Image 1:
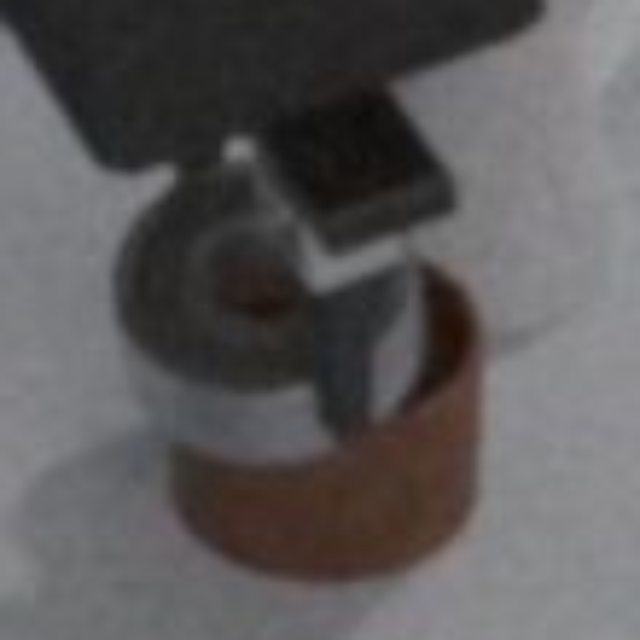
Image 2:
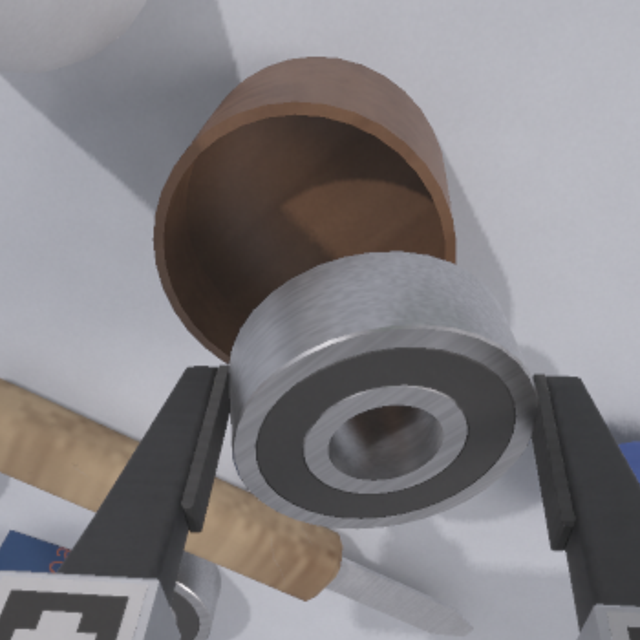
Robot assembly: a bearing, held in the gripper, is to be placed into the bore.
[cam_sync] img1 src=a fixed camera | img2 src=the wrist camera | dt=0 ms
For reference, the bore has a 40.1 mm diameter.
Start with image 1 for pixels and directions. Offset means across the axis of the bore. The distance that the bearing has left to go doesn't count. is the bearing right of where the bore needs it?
no
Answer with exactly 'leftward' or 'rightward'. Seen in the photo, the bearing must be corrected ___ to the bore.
rightward
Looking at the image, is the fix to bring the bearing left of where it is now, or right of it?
The fix is to bring it right.
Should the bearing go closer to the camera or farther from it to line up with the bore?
Farther
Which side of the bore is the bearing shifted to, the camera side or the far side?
The camera side, 13.7 mm.
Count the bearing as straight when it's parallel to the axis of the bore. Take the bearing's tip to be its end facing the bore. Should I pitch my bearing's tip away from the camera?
No.
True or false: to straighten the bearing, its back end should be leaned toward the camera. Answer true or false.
false
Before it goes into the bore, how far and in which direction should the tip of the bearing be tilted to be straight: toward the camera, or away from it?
14° toward the camera
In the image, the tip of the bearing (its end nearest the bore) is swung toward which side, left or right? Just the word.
right
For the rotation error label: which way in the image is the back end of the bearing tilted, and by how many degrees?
Left, 5°
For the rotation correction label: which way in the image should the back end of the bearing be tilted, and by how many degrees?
Right, 5°
